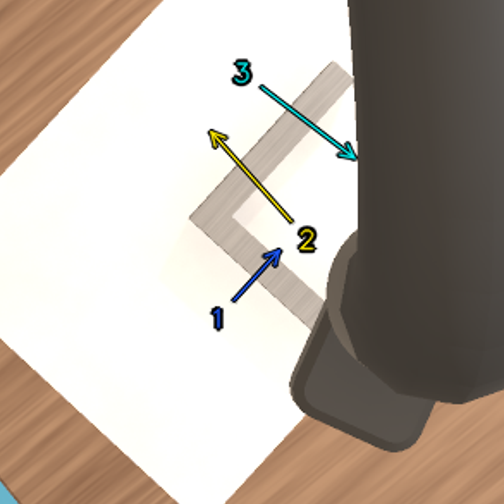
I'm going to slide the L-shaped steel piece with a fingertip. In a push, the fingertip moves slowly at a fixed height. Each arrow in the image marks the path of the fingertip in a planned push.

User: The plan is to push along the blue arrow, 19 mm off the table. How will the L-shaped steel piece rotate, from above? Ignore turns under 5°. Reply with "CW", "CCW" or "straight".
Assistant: CCW
